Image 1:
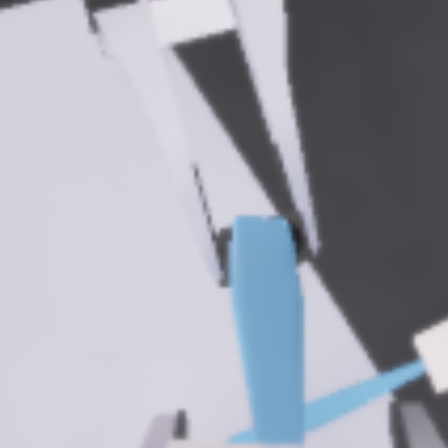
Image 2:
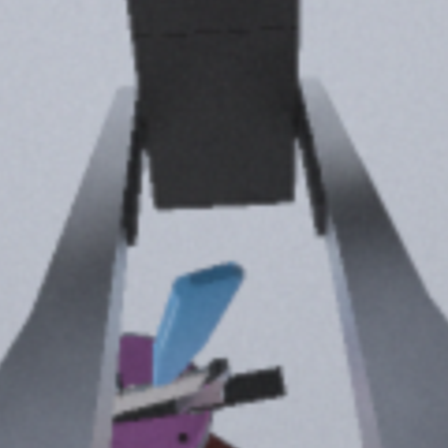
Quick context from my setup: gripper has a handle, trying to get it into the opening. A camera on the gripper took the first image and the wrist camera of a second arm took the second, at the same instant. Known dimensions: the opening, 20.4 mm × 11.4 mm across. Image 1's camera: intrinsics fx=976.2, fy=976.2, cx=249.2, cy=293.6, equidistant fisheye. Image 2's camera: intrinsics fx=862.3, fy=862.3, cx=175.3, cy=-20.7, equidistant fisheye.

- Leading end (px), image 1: (260, 222)
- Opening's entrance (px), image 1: (266, 244)
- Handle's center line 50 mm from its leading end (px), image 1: (266, 286)
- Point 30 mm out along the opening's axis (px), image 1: (279, 233)
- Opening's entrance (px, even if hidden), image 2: (223, 175)
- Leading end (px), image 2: (211, 274)
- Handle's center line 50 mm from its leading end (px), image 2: (184, 334)
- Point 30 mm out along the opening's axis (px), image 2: (228, 279)
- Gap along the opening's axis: 22.2 mm
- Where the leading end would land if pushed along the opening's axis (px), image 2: (206, 195)
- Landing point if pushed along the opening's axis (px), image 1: (251, 231)

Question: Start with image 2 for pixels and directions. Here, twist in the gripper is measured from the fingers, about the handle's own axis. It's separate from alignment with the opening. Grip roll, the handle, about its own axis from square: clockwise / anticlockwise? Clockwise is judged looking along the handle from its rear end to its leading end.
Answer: Clockwise

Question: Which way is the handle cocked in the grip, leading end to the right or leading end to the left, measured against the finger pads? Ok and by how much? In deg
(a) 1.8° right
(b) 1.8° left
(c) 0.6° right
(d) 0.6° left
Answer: b

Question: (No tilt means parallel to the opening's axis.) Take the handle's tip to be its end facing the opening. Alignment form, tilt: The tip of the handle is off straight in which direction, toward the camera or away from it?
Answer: The tip is off straight by 19.8° toward the camera.

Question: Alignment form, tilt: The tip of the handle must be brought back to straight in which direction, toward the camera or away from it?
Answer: The tip must be brought back 19.8° away from the camera.

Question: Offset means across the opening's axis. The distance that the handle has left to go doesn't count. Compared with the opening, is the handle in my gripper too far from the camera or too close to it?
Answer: It's too close to the camera.

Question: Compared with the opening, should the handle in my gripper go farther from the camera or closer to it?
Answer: It should go farther from the camera.

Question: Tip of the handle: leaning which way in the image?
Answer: Right

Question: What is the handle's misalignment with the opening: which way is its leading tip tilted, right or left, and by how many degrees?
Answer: Right, 8.8 degrees

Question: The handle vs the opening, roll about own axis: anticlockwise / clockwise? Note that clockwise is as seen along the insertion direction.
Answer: Clockwise

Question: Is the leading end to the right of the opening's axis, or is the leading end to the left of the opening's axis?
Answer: Left

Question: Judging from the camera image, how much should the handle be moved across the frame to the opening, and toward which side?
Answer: 3.0 mm toward the right

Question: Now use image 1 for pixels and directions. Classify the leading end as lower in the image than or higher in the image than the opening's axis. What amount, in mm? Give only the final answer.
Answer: Higher, 3.4 mm

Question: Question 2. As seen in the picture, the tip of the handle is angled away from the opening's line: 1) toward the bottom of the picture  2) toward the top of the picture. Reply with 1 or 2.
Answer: 2
